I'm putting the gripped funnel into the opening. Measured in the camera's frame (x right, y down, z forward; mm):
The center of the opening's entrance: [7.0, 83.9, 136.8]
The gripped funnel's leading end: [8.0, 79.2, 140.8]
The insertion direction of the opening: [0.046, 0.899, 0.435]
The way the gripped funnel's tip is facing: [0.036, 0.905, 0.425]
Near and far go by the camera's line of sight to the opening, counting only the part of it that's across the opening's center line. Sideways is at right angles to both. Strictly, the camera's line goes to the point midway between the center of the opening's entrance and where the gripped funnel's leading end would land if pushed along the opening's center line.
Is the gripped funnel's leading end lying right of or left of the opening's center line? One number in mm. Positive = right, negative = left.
1
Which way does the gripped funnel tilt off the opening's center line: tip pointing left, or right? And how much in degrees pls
Left, 1°
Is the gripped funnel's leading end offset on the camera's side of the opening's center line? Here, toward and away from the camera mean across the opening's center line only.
No
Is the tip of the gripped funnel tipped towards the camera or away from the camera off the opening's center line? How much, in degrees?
Towards, 1°
